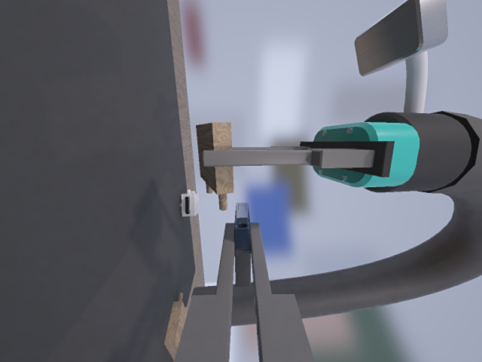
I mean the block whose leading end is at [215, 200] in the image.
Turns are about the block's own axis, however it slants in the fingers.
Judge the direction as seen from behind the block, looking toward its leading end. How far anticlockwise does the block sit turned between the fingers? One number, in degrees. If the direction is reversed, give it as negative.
13
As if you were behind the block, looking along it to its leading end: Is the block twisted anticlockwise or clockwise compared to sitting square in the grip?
anticlockwise
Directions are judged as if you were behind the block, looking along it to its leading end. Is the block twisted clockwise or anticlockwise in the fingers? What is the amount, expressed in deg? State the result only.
13° anticlockwise
